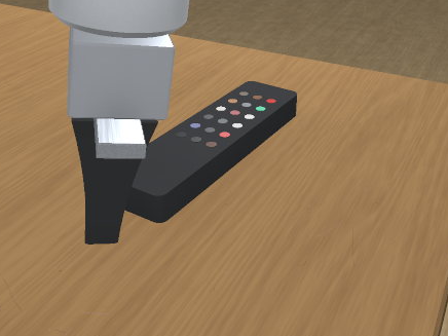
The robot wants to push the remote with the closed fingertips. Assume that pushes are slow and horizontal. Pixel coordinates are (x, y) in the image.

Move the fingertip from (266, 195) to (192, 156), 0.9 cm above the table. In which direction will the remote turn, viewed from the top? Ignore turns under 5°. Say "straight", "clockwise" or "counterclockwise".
clockwise
